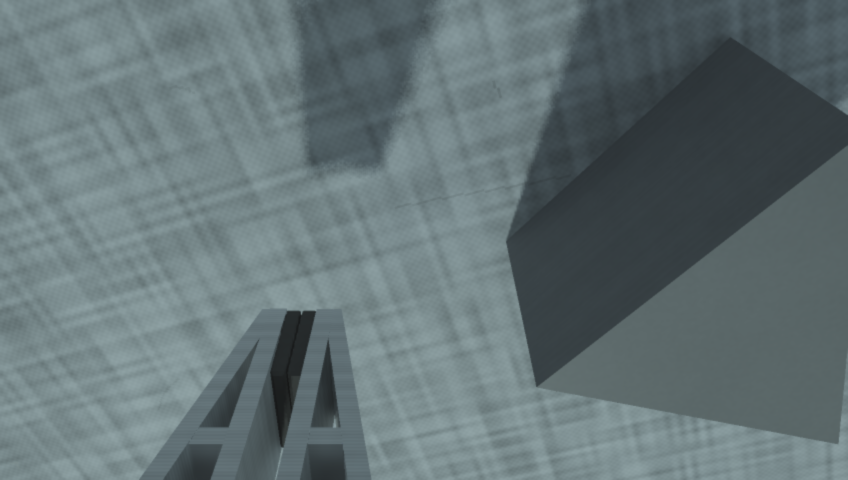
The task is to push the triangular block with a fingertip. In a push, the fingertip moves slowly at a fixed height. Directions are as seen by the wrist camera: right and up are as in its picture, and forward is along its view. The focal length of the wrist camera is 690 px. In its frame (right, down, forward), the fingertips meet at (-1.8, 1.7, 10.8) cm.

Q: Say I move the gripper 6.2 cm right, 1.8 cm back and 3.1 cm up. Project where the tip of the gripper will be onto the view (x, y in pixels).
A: (761, 129)

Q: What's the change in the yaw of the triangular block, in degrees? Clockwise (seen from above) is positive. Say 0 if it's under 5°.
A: 36

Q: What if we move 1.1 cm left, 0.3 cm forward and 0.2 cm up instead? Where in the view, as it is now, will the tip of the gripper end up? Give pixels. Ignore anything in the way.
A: (242, 331)
